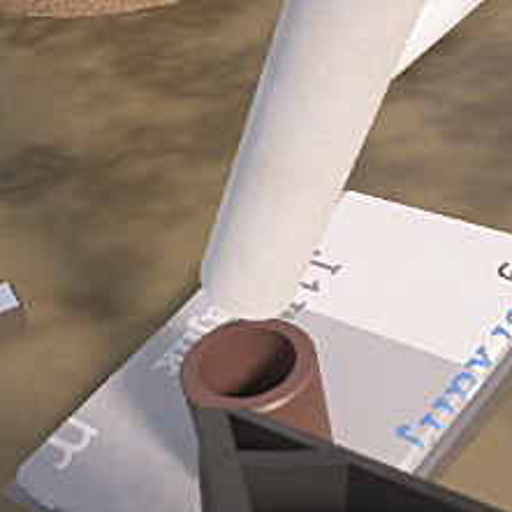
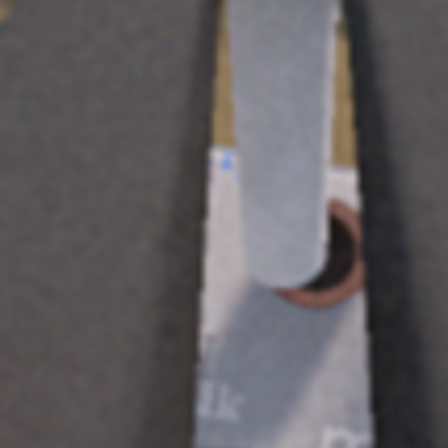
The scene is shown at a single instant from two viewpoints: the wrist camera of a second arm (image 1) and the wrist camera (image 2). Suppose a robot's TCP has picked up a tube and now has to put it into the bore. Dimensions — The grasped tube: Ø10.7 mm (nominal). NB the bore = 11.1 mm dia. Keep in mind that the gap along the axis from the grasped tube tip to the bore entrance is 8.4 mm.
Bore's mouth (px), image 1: x=246, y=362
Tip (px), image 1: x=248, y=279
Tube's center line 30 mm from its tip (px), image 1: x=325, y=74
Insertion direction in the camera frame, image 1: [0.25, 0.72, 0.65]
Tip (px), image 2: x=283, y=251
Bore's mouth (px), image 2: x=317, y=251
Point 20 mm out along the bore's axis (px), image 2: x=317, y=243
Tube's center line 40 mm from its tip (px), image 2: x=282, y=60
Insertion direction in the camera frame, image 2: [0.08, 0.28, 0.96]
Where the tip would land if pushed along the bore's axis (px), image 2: x=284, y=254
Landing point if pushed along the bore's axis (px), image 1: x=261, y=335
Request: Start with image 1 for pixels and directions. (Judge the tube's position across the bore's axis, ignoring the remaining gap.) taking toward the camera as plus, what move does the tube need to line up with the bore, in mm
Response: +3.7 mm
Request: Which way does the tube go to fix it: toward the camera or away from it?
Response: Toward the camera, 3.7 mm.
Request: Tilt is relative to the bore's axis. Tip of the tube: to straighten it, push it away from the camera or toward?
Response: Toward
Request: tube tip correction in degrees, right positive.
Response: 20
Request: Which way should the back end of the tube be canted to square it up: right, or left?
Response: It should be canted left.
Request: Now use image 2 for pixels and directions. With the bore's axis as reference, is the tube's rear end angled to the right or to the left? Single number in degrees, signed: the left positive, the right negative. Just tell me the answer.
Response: -1
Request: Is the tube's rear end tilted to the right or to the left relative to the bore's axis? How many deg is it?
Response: Right, 1 degree
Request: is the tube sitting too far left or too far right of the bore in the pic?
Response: too far left
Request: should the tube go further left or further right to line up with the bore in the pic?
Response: further right
